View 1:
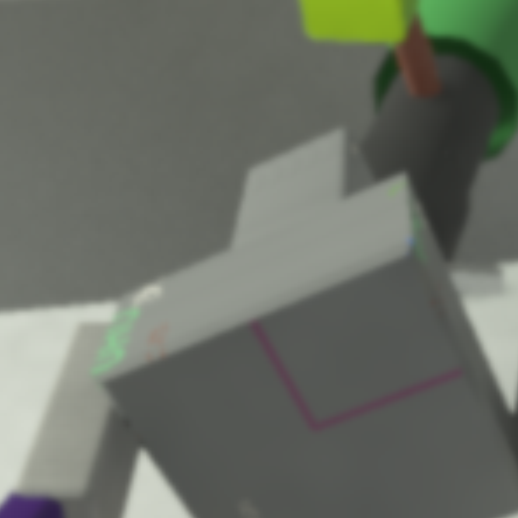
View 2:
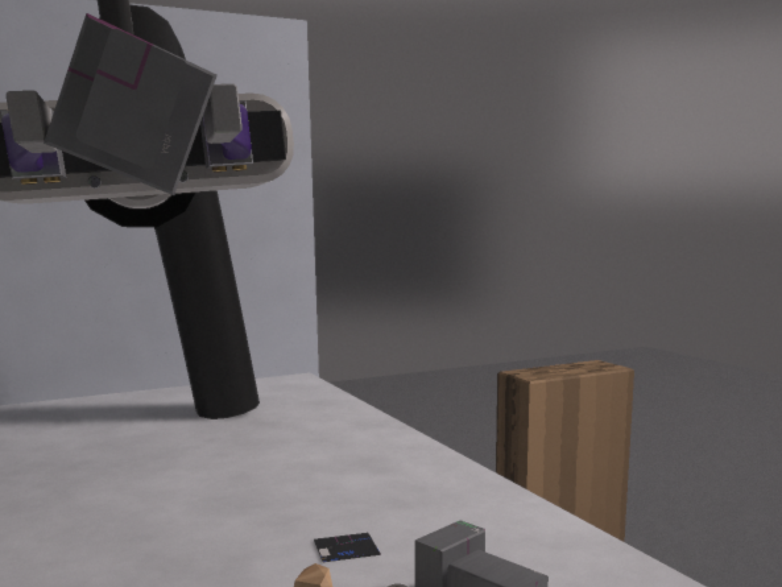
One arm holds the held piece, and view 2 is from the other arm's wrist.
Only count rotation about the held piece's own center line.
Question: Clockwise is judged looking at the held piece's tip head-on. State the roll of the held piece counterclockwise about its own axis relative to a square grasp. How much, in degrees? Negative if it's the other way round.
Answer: -26.8
